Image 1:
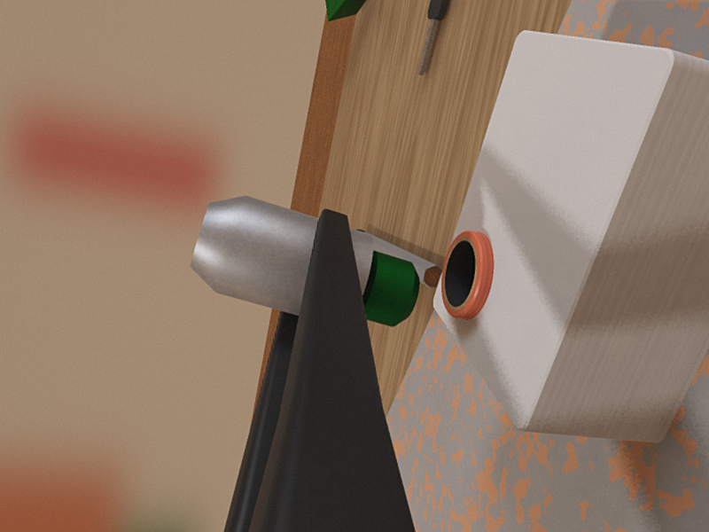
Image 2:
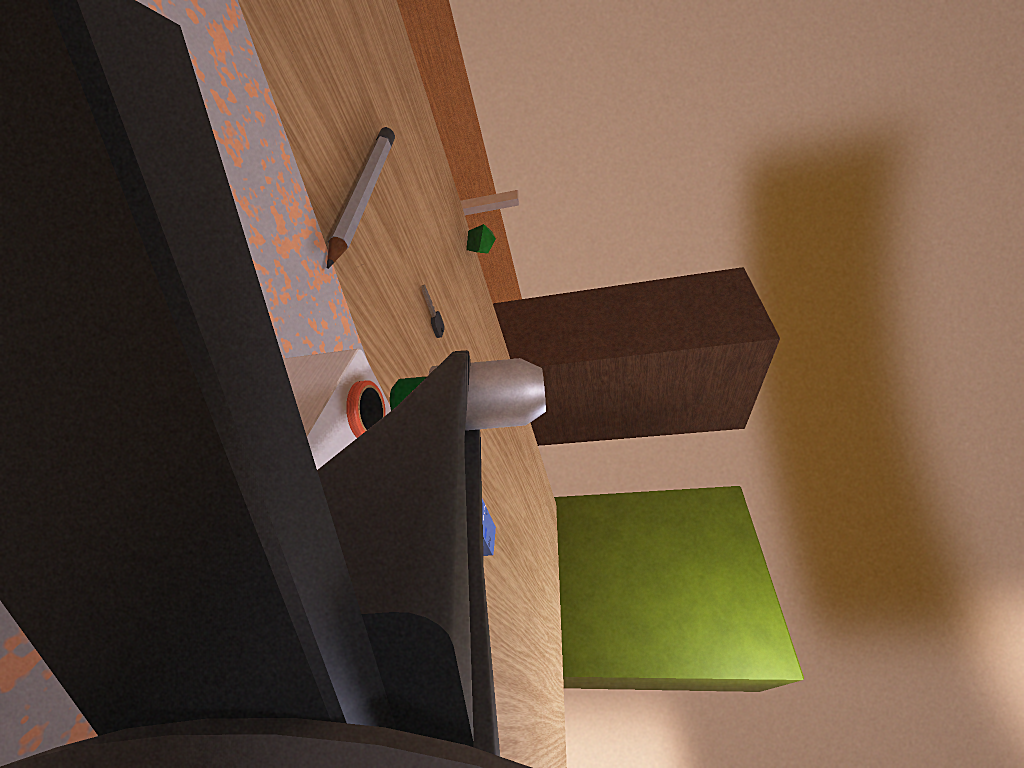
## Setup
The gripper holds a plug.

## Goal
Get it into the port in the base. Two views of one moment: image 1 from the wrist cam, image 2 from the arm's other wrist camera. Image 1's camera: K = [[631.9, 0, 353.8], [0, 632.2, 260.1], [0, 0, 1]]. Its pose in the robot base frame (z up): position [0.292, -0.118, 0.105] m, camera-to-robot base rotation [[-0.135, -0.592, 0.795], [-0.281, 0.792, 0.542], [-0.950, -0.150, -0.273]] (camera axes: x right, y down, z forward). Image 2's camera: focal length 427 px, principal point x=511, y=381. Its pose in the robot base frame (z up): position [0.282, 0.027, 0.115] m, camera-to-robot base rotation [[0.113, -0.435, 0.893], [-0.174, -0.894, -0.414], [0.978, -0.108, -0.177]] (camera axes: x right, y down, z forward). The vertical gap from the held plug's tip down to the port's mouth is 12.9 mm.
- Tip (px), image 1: x=409, y=296
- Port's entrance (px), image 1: x=459, y=273
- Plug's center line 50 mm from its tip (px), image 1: x=202, y=235
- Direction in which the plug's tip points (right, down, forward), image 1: [0.93, 0.28, 0.22]
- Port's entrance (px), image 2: x=371, y=410
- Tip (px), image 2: x=395, y=402
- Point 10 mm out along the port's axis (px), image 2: x=397, y=407
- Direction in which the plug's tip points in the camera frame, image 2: [-1.00, 0.09, 0.03]
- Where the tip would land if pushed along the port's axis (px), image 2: x=360, y=406
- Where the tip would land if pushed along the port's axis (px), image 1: x=458, y=303
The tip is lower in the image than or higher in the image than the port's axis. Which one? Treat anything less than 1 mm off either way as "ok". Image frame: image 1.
Lower
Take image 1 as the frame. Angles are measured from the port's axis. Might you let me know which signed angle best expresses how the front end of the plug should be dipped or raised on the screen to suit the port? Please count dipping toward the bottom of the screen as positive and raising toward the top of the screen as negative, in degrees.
-8°
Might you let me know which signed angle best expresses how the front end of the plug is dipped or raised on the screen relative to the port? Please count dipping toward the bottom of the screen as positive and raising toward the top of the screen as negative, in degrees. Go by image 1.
+8°
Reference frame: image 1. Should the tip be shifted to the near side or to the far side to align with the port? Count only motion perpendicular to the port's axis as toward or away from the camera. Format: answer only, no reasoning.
Far side
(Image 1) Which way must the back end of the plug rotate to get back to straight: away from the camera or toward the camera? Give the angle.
Toward the camera, 3°
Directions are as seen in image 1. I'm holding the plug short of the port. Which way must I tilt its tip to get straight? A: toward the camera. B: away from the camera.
B
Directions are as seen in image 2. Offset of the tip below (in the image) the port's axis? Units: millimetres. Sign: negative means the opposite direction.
-2
